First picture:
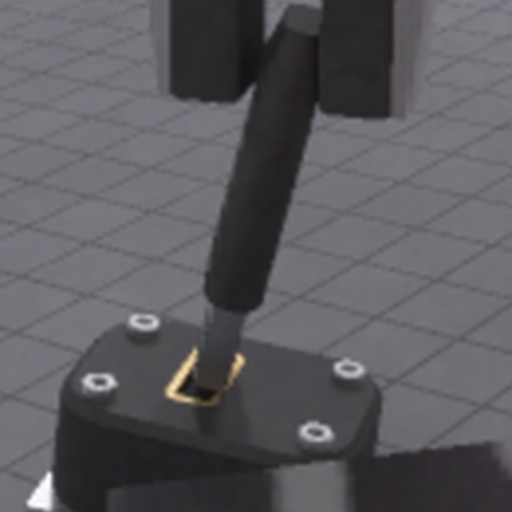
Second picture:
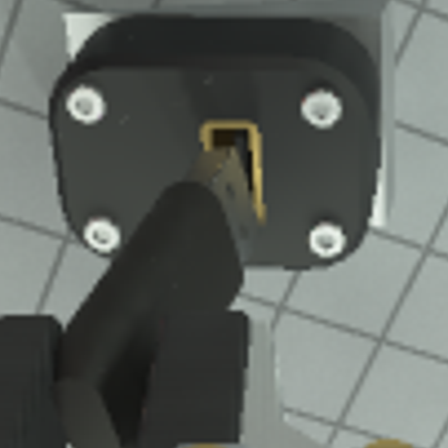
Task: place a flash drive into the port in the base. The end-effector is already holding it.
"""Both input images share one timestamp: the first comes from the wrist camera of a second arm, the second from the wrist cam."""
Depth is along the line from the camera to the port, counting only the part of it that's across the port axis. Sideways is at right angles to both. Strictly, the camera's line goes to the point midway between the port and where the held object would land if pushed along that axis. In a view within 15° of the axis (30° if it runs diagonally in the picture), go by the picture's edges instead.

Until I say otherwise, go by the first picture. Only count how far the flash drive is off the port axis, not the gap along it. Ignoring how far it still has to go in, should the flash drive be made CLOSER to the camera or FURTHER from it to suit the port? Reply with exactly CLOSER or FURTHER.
CLOSER

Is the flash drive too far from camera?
Yes

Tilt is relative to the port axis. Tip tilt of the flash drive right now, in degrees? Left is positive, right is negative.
+7°

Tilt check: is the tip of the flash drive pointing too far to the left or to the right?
left

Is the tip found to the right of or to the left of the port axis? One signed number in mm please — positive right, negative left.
+1

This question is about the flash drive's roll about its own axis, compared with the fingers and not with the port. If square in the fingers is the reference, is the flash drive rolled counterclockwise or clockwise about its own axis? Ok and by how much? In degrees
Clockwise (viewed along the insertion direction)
Counterclockwise, 13 degrees

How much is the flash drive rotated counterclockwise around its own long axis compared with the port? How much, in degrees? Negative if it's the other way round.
+13

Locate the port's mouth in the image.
[206, 376]

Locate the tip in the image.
[211, 366]

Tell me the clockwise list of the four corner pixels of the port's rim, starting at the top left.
[202, 350], [238, 358], [210, 403], [172, 394]

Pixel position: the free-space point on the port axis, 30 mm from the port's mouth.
[233, 161]

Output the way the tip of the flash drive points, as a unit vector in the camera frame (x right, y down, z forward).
[-0.27, 0.92, 0.28]

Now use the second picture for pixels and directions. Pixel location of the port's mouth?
[233, 176]

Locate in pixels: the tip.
[233, 192]

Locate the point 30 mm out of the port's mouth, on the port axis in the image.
[186, 298]

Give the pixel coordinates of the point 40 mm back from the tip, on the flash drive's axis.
[119, 371]

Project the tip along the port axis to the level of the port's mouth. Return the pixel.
[233, 190]

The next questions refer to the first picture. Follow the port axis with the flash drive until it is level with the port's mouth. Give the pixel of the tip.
[211, 369]
